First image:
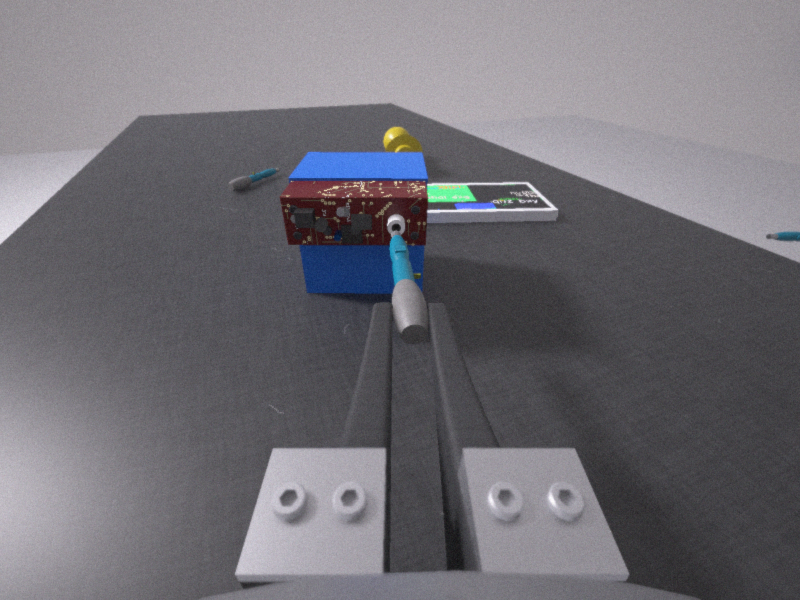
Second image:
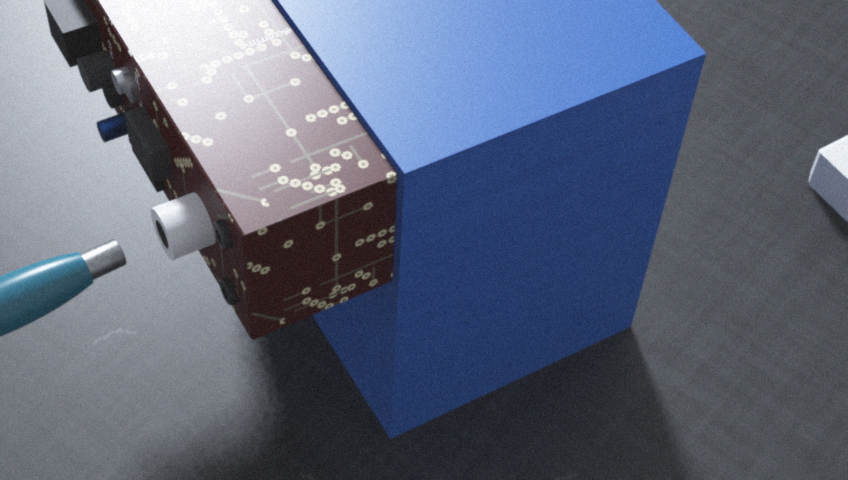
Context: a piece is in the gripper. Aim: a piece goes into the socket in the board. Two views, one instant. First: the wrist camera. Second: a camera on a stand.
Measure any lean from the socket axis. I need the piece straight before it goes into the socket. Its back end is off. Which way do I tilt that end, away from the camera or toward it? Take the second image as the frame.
Away from the camera.
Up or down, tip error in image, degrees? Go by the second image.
Up 3.5°
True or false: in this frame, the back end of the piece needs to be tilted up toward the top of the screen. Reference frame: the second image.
True
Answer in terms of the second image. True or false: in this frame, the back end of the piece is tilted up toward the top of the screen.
False
